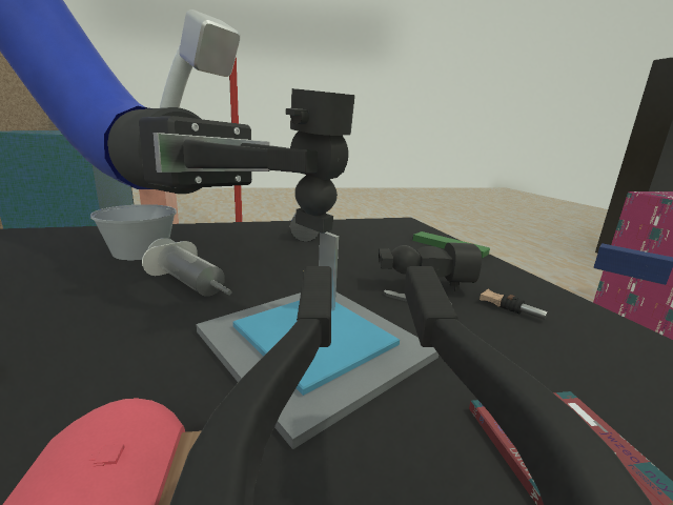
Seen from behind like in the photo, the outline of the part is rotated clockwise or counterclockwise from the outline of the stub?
counterclockwise
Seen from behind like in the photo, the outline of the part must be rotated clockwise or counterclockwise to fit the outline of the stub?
clockwise
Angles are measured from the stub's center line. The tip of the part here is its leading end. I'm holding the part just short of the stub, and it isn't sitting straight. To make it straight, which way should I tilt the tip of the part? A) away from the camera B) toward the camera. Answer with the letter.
B
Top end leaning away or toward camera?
toward
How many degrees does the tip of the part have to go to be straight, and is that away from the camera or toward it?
6°, toward the camera
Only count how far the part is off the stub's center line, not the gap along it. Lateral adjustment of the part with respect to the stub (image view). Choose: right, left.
Right
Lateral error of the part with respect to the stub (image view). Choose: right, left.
Left
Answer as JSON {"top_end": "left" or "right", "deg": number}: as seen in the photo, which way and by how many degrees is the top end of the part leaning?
{"top_end": "right", "deg": 2}
